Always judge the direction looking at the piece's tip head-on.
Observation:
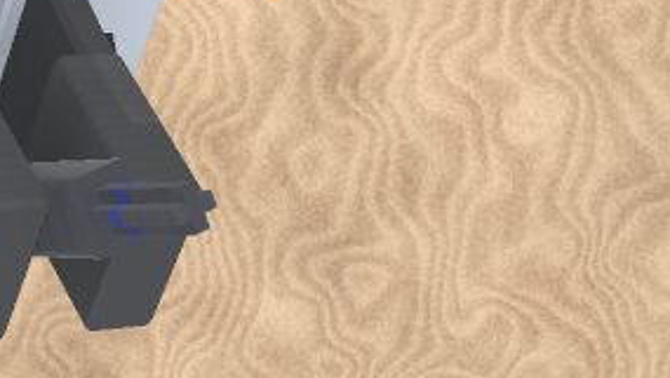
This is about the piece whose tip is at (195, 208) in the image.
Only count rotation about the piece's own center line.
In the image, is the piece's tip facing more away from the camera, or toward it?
toward

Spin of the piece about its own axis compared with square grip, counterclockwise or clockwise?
counterclockwise

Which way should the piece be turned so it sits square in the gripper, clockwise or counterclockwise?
clockwise
